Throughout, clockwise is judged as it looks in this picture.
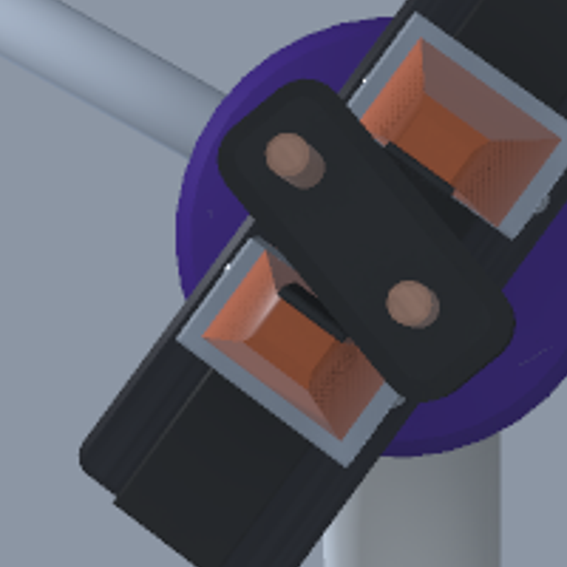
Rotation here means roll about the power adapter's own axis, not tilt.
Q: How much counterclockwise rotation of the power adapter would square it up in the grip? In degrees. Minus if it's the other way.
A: 14
